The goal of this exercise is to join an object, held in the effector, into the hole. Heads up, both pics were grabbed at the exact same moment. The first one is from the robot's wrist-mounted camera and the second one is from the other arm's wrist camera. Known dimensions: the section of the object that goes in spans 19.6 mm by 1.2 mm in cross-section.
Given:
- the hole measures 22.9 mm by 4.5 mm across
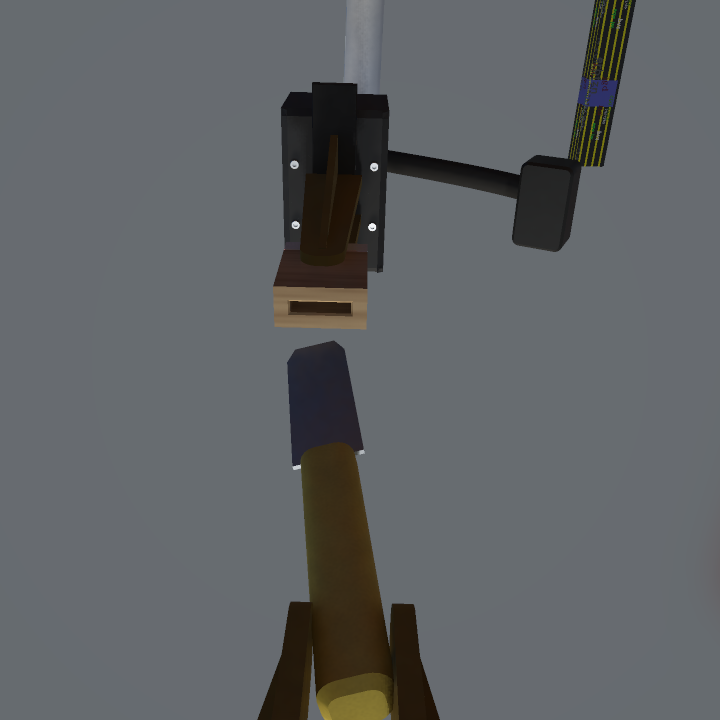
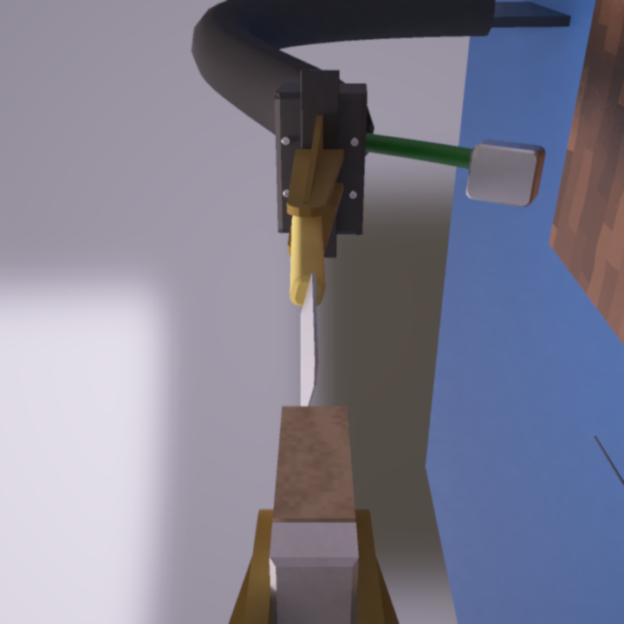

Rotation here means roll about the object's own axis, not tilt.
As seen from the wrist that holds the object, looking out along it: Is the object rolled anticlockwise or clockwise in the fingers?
anticlockwise
